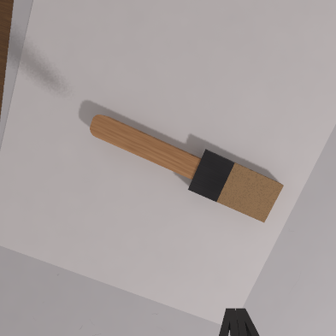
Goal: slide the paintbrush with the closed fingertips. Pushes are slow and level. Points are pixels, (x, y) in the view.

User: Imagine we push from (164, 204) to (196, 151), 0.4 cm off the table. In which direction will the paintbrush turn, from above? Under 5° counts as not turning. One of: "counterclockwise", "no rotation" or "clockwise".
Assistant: clockwise
